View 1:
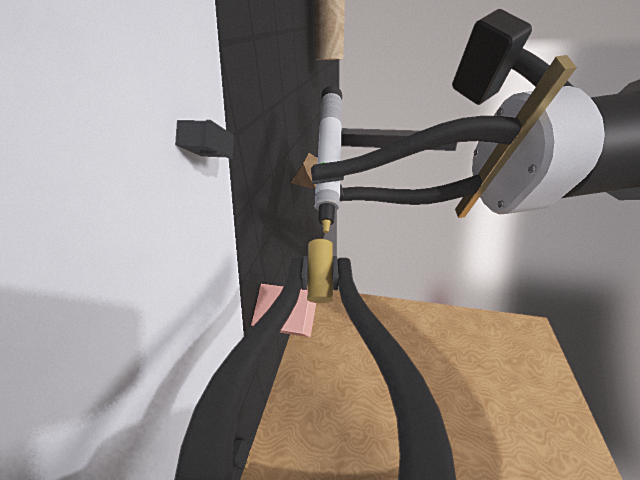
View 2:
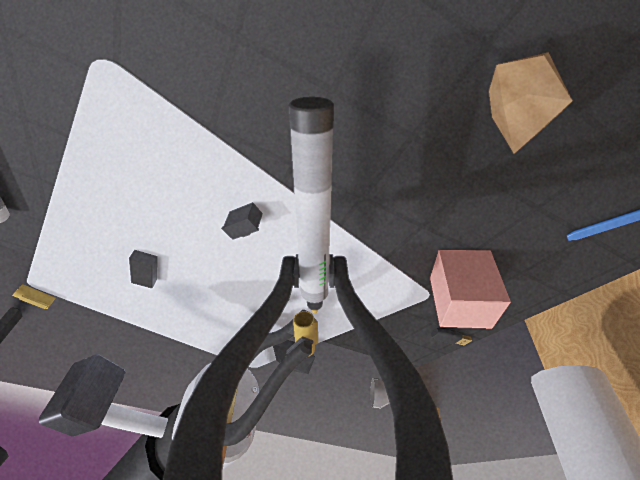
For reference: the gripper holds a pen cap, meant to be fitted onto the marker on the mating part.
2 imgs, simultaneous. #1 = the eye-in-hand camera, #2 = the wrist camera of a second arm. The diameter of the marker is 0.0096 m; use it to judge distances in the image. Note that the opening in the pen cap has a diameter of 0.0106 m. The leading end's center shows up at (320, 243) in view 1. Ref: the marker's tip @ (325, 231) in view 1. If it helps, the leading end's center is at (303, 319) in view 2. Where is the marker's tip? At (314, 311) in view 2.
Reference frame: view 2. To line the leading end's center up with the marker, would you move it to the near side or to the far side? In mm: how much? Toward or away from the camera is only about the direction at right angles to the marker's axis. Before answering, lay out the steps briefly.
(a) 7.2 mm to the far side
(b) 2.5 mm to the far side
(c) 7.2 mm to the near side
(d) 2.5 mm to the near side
View 2: leading end at (303, 319), marker at (314, 311)
View 1: leading end at (320, 243), marker at (325, 231)
Let g be the gap along the axis, d the offset away from view 2's camera, and s the offset to the right in view 2
s ≈ -6.4 mm
In view 2 it looks 4.4 mm out along the axis: 0.6 g - 0.8 d - 0.02 s = 4.4
In view 1 it looks 6.4 mm out along the axis: 0.89 g + 0.46 s = 6.4
Solving: g = 10.5 mm, d = 2.5 mm
Answer: d
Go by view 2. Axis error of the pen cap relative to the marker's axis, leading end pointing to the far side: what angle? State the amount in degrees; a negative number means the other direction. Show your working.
Leading end at (303, 319)
10 mm back along its center line: (304, 329)
If it were straight, that would be at (304, 329)
The difference has a component of 0.6 px to the near side
At about 1.43 px/mm, that's 0.6 / 1.43 = 0.4 mm
Its back end leans asin(0.4 / 10) = 2° that way, so its leading end points to the far side
Answer: 2
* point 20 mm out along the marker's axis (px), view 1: (324, 265)
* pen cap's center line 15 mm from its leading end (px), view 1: (320, 271)
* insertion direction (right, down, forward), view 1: [0.05, -0.90, 0.44]
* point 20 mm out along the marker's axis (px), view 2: (315, 331)
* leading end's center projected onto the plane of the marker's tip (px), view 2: (303, 307)
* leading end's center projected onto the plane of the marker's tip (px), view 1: (321, 226)
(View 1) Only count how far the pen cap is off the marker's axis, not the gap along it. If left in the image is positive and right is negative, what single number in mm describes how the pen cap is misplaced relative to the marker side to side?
+2.6 mm
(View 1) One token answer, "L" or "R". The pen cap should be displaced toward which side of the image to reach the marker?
R
